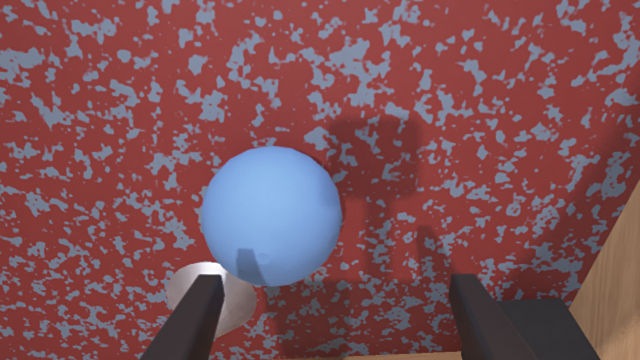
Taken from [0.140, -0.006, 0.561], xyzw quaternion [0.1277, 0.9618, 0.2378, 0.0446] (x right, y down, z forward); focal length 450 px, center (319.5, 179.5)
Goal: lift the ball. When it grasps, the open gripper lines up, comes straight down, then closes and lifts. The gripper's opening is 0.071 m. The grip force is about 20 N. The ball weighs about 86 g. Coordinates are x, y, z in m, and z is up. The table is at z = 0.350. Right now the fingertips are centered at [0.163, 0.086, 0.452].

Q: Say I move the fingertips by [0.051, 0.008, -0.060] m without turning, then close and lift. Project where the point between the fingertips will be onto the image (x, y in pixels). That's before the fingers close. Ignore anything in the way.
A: [230, 231]

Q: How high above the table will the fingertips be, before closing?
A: 0.042 m

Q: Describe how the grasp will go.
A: A finger hits the ball on the way in.
